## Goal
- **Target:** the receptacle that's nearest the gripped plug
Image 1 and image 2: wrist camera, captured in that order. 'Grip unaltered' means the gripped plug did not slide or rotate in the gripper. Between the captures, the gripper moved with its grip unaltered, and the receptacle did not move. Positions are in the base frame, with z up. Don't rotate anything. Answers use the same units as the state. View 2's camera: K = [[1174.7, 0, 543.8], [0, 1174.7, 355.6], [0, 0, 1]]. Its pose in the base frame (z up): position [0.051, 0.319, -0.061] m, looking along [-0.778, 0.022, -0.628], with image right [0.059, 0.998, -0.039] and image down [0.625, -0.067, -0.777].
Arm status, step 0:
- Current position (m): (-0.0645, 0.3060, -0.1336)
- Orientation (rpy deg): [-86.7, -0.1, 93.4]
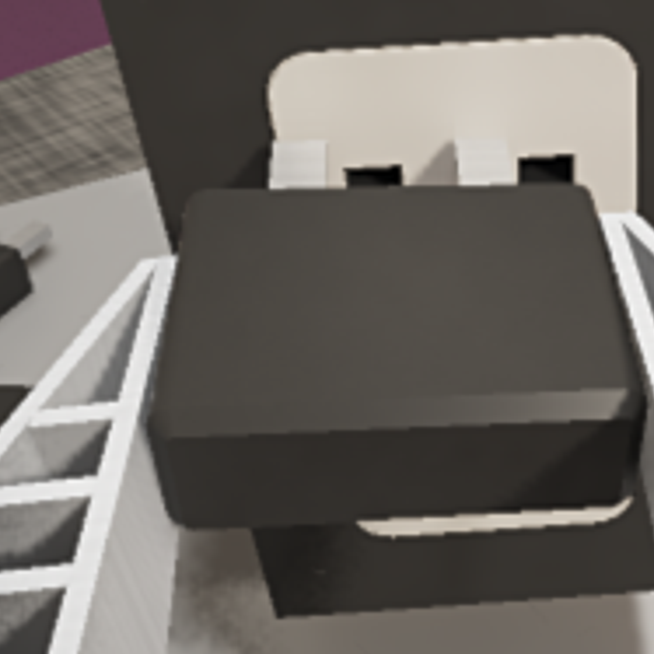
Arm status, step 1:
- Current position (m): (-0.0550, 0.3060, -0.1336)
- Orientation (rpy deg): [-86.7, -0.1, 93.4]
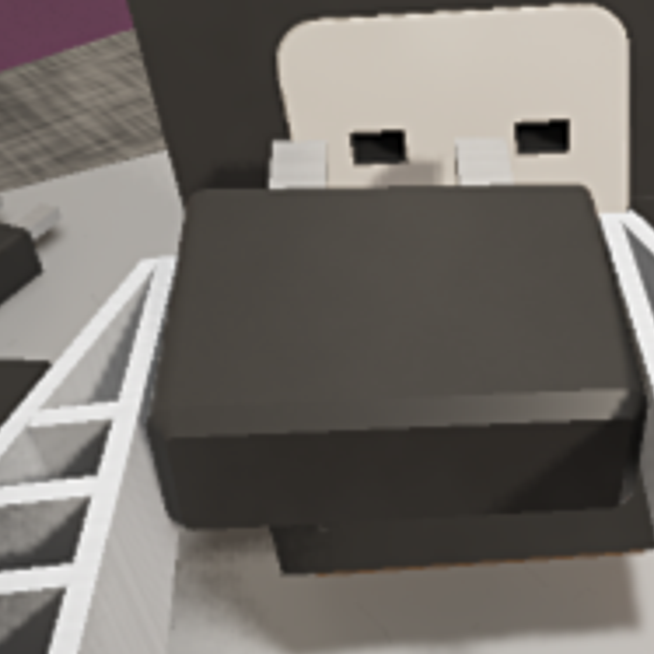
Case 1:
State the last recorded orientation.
[-86.7, -0.1, 93.4]
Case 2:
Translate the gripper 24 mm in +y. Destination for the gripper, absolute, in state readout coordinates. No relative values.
(-0.0550, 0.3300, -0.1336)
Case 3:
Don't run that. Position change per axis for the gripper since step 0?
(0.0095, 0.0000, 0.0000)
